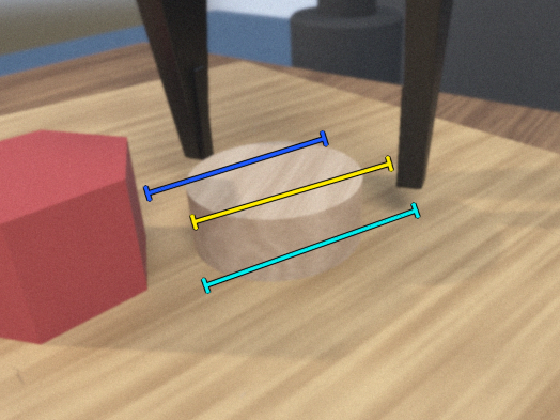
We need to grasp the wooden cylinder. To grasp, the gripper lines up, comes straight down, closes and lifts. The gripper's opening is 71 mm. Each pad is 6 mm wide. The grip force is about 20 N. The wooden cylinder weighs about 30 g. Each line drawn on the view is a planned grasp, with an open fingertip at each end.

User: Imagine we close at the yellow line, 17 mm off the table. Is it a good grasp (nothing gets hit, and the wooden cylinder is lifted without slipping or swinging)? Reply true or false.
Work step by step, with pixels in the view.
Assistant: Open fingertips: (194, 222) and (389, 163)
Way in: clear.
The fingers overlap it by 4 mm from their tips.
Width at the pads: 54 mm
Once gripped, the pads press on it about 10° from head-on.
Weight: about 30 g
Center of mass: (276, 204), 6 mm horizontally from the middle of where it's gripped
The pads can hold that.
Answer: true
